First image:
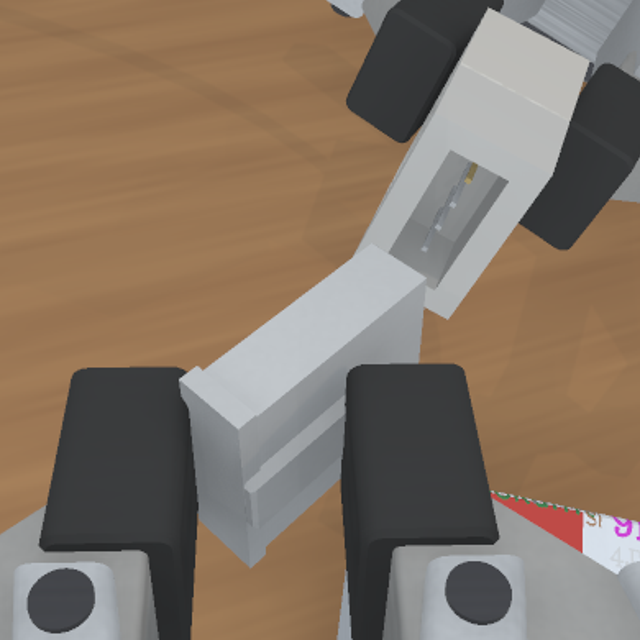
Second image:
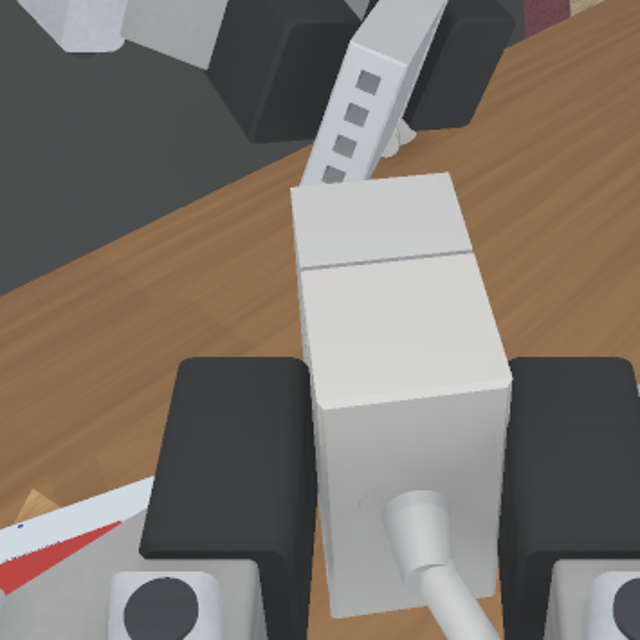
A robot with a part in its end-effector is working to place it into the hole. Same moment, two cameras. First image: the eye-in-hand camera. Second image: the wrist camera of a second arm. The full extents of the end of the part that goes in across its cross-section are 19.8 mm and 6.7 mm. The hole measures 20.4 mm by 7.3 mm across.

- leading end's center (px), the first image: x=395, y=329
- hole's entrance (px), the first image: x=442, y=224
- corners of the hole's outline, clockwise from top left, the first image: x=450, y=149, x=509, y=181, x=434, y=290, x=382, y=262
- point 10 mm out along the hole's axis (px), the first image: x=417, y=279
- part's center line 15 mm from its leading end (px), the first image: x=289, y=418
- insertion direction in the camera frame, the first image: [0.37, -0.59, 0.72]
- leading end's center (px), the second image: x=350, y=130
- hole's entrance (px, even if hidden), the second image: x=372, y=291
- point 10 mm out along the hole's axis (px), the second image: x=360, y=225
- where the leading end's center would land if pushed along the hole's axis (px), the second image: x=377, y=261
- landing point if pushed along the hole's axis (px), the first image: x=451, y=200
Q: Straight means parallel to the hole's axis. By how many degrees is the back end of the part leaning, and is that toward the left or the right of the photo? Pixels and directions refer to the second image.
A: 20°, toward the right.
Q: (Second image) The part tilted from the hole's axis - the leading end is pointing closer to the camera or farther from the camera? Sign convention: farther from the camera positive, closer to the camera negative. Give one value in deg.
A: -13
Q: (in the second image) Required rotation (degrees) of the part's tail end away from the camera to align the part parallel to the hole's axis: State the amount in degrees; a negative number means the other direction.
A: -13
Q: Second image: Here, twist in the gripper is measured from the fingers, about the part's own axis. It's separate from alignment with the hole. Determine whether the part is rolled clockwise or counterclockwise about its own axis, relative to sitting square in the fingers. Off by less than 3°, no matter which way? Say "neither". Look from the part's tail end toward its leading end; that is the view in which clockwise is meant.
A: neither
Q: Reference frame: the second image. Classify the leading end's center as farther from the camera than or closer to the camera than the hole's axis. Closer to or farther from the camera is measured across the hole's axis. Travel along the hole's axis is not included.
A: closer
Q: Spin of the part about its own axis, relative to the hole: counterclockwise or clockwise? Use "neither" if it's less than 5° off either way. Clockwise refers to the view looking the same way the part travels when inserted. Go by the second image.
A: counterclockwise
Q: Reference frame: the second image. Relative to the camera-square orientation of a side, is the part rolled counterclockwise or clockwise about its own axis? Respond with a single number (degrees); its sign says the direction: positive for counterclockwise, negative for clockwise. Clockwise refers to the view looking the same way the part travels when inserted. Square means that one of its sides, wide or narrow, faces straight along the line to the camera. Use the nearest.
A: -9
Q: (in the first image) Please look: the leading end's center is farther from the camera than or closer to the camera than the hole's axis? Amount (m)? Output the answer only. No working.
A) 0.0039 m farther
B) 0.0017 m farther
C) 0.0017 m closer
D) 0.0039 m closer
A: D
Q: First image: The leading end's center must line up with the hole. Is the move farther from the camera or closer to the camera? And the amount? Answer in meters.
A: 0.0039 m farther
